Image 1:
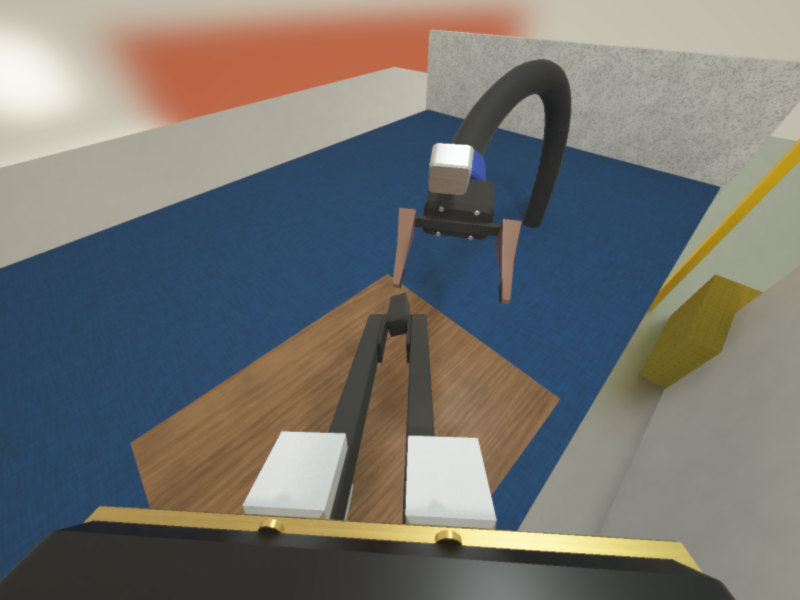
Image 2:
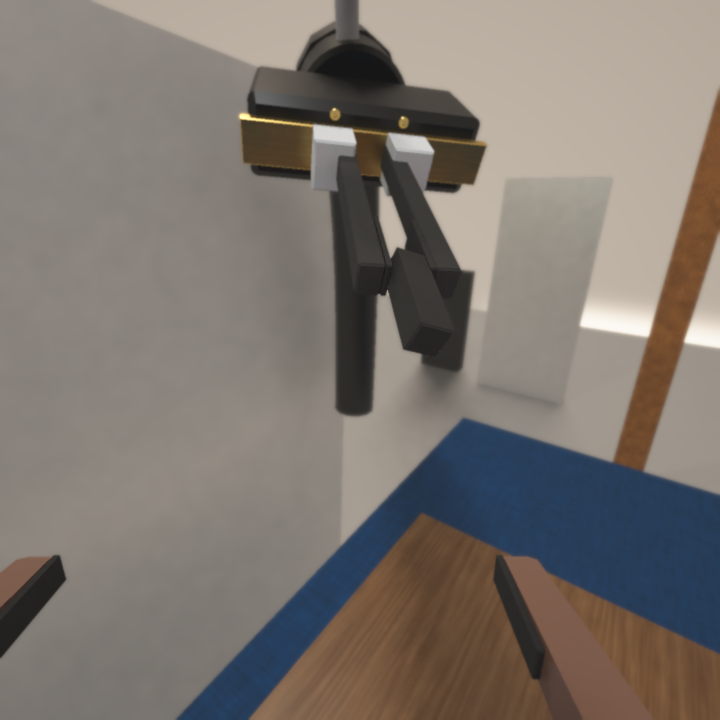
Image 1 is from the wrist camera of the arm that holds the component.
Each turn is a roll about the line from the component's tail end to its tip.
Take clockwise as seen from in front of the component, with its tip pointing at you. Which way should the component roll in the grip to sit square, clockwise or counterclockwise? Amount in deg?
15° counterclockwise
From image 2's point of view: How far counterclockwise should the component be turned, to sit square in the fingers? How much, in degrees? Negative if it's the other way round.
+15
